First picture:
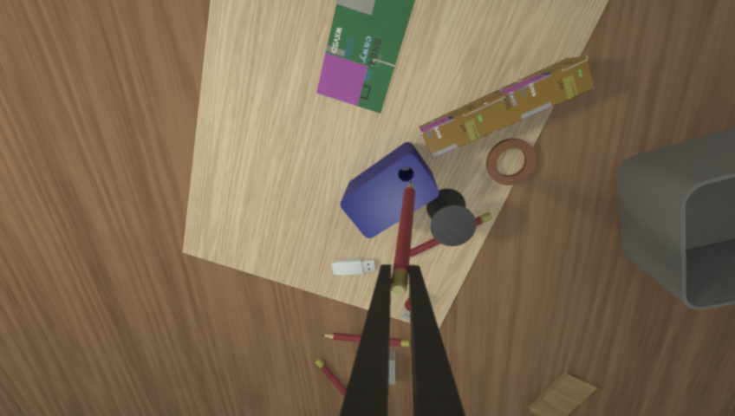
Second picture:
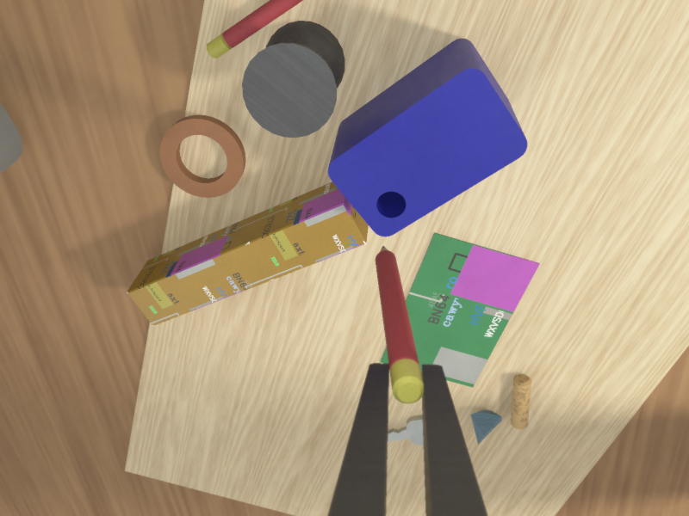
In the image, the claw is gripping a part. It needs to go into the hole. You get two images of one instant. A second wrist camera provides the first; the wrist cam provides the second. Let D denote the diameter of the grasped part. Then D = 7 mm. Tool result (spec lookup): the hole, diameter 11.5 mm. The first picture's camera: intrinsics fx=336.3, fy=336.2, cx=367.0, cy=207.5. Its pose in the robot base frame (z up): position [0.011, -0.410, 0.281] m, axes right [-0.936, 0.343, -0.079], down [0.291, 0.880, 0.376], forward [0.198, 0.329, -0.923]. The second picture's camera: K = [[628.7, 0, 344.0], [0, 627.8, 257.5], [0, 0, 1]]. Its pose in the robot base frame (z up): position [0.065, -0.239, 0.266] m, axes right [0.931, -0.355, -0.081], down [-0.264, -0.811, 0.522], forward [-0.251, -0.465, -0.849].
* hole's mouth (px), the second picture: (391, 204)
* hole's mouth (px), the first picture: (405, 174)
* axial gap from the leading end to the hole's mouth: 27 mm
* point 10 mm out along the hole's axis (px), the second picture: (390, 216)
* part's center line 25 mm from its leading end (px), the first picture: (408, 202)
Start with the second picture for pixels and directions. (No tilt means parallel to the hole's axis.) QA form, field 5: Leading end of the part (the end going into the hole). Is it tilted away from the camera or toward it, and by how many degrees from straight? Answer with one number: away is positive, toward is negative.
11°
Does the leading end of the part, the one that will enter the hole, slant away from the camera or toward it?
away
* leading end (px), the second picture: (383, 246)
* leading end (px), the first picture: (410, 181)
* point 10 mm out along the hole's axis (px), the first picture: (406, 178)
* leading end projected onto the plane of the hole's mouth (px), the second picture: (385, 211)
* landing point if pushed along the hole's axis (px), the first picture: (409, 170)
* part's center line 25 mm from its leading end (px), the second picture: (387, 273)
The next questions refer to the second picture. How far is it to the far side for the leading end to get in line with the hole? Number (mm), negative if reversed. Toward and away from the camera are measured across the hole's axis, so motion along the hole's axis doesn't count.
-3
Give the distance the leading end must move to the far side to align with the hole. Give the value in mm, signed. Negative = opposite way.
-3
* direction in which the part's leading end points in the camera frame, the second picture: [0.00, -0.35, 0.94]
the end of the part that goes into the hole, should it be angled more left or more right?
right
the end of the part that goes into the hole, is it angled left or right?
left
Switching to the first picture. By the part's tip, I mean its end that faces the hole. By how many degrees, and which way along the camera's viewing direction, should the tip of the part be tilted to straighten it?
10° away from the camera
